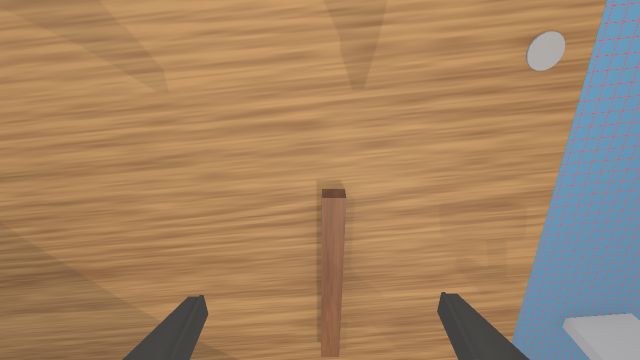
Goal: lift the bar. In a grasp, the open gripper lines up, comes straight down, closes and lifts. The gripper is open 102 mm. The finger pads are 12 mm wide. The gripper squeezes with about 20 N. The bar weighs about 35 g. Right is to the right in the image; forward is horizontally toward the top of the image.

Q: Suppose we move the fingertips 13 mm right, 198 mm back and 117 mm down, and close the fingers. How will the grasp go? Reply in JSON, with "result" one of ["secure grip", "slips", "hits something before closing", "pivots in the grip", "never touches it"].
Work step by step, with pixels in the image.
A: Open fingertips: (286, 346) and (378, 345)
Their height above the table: 4 mm
Way in: clear.
The fingers overlap it by 12 mm from their tips.
Width at the pads: 18 mm
Once gripped, the pads press on it head-on.
Weight: about 35 g
Center of mass: (331, 283), 95 mm horizontally from the middle of where it's gripped
The pads can hold that.
Answer: {"result": "secure grip"}
